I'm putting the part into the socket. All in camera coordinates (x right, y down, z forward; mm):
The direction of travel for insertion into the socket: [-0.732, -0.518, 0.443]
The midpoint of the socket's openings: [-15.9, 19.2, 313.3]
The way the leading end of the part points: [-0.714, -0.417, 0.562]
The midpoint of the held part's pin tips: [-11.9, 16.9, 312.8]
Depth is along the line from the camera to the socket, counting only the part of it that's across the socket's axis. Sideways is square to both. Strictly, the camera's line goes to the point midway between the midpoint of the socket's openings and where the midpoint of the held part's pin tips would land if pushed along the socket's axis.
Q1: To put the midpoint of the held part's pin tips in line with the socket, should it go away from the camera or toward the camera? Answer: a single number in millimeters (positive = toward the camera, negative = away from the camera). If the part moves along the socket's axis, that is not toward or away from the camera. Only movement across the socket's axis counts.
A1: 0.1
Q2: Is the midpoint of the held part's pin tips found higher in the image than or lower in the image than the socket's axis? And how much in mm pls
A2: higher, 4.2 mm
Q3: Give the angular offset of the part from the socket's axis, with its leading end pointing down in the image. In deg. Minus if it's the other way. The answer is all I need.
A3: 3.5
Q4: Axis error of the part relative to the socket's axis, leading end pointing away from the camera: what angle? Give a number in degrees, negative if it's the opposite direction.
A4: 8.3
